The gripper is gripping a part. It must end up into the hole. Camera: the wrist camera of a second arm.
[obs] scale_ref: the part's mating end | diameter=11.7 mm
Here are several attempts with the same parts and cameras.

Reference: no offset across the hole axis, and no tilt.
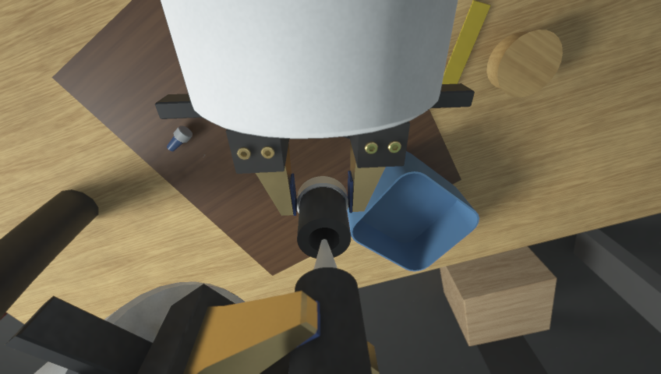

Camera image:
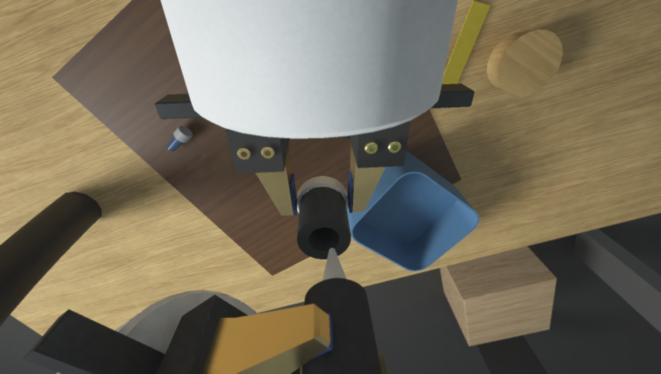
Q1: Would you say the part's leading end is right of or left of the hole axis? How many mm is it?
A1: 3 mm right
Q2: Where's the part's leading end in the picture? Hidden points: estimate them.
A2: (332, 250)
